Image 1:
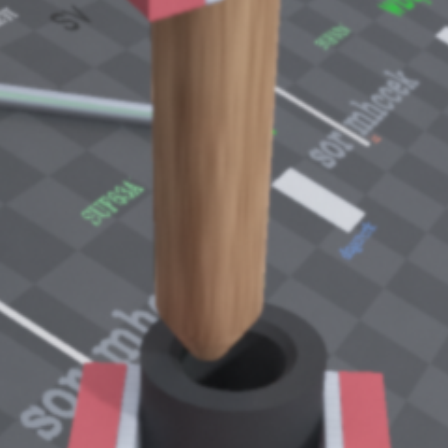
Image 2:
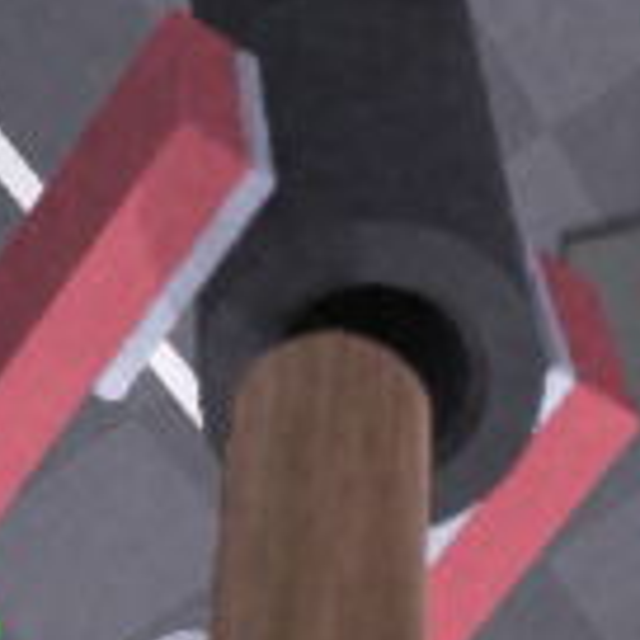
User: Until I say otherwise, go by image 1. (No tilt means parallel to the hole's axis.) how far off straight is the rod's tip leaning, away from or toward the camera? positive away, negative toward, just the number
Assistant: +7°
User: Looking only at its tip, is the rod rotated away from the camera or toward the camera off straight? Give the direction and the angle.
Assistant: Away from the camera, 7°
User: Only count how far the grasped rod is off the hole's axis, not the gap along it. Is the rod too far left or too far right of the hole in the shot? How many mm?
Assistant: Left, 2.4 mm
